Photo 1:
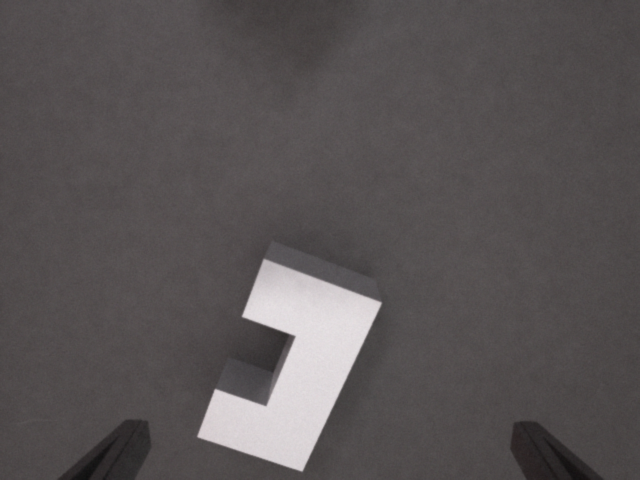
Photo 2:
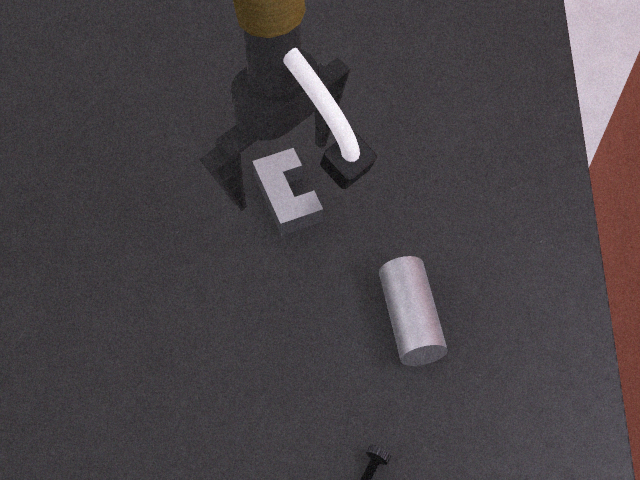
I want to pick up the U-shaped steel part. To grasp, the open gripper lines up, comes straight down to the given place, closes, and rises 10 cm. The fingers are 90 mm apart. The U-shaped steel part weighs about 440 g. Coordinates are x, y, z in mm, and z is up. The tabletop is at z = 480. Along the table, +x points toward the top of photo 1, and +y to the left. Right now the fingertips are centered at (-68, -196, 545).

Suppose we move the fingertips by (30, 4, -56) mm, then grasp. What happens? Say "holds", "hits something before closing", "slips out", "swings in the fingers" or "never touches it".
slips out

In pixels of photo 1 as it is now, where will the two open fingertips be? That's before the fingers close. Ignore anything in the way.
(192, 250) and (445, 249)

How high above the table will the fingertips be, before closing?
9 mm
